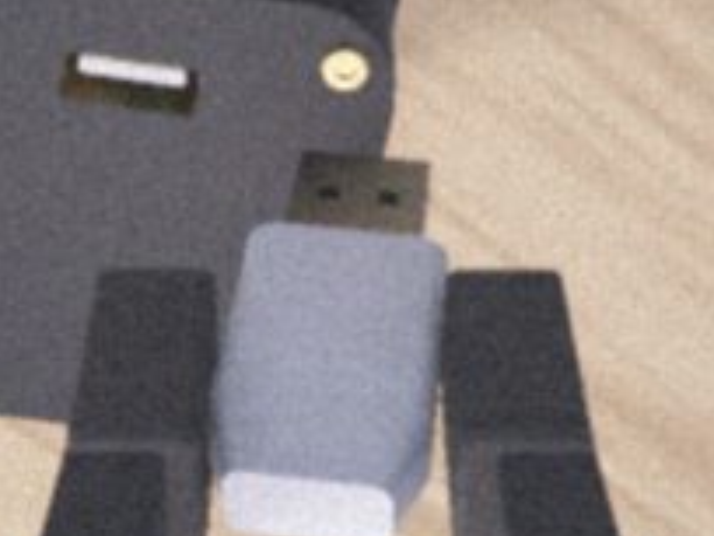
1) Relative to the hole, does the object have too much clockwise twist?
No.
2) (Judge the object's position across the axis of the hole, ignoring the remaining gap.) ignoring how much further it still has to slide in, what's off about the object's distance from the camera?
it's too far
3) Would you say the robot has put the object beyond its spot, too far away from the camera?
Yes
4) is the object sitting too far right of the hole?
yes
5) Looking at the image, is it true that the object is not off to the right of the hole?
No
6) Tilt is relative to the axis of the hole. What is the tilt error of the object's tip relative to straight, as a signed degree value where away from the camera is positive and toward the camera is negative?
-5.5°
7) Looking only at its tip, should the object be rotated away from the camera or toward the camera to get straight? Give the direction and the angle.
Away from the camera, 5.5°
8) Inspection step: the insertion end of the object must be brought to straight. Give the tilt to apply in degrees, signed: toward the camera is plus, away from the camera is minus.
-5.5°
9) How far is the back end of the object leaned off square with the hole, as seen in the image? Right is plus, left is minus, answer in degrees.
-7.5°
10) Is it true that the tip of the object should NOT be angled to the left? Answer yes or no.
no
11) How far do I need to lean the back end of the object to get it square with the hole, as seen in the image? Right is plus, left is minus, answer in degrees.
7.5°
